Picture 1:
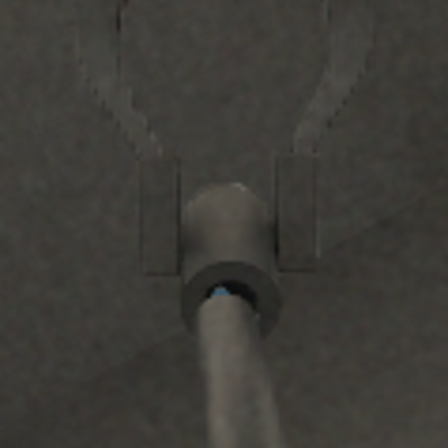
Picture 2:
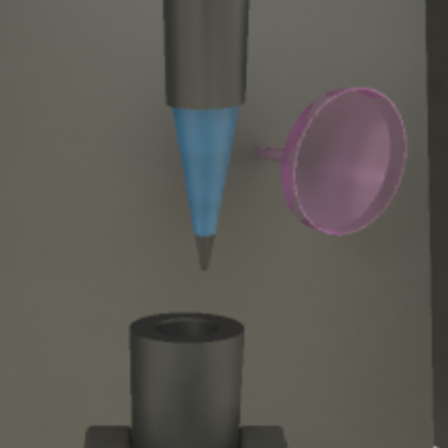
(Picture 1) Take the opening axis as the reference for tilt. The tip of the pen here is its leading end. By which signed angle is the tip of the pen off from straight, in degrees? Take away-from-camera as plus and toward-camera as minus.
+11°

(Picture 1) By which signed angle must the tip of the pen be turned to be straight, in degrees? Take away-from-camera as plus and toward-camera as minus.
-11°

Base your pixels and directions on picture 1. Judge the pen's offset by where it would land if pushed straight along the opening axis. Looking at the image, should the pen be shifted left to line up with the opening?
No

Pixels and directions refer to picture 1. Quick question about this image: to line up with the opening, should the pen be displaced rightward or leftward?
It should be displaced rightward.

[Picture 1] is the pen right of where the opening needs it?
no

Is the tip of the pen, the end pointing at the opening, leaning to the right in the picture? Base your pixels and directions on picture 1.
No

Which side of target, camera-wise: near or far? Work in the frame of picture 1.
Near.

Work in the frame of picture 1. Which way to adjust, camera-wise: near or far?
Far.

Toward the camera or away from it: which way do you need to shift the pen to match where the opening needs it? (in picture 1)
Away
